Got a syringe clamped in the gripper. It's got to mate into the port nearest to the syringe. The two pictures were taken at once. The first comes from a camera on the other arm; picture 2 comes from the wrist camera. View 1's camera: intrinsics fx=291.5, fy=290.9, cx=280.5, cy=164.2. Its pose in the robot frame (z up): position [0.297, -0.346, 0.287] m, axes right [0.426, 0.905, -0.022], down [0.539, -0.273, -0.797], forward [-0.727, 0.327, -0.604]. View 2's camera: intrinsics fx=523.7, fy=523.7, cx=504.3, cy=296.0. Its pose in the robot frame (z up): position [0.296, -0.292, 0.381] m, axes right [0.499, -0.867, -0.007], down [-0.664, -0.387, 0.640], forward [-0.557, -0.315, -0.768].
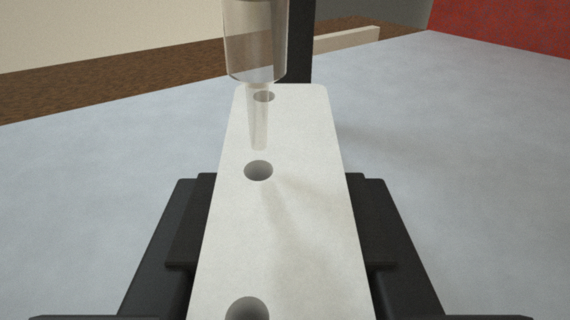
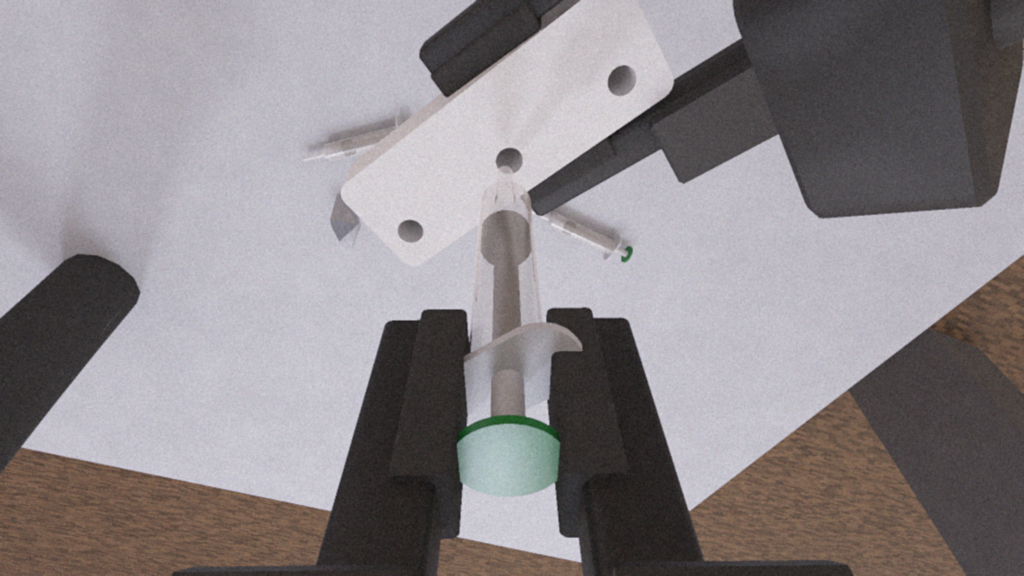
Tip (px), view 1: (258, 145)
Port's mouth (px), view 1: (258, 170)
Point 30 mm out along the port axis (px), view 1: (250, 65)
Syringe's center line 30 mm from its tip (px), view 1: (255, 21)
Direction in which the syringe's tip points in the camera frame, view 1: [-0.03, 0.77, 0.64]
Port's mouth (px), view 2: (509, 161)
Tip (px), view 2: (504, 173)
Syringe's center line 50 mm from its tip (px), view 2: (506, 269)
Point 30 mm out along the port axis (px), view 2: (521, 203)
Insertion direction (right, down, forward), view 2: [-0.09, -0.56, 0.82]
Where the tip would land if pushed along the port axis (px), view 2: (502, 164)
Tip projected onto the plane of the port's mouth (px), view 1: (260, 164)

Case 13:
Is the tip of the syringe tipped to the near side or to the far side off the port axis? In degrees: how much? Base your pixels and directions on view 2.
0°

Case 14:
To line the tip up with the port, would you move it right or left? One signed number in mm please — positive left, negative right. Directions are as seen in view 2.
-2

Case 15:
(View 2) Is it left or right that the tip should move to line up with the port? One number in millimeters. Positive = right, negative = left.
2

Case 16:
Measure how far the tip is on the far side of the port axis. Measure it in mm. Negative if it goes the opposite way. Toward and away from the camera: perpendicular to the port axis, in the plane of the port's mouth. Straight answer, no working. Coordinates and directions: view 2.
0

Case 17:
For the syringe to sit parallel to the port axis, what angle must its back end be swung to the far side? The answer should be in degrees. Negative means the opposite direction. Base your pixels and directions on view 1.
-5
